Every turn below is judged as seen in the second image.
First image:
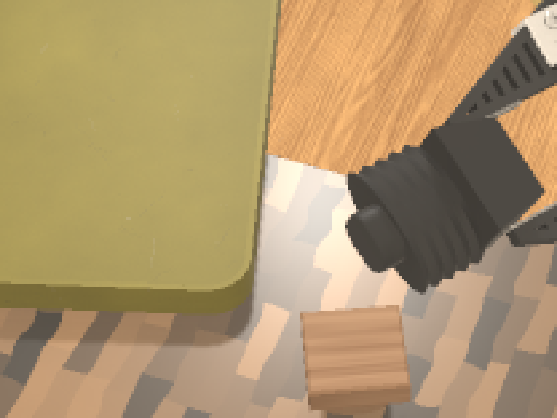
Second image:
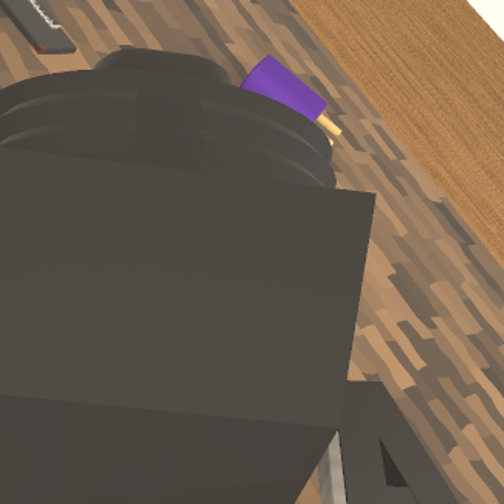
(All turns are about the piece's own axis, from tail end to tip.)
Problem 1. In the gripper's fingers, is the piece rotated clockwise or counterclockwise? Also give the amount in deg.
6 degrees clockwise
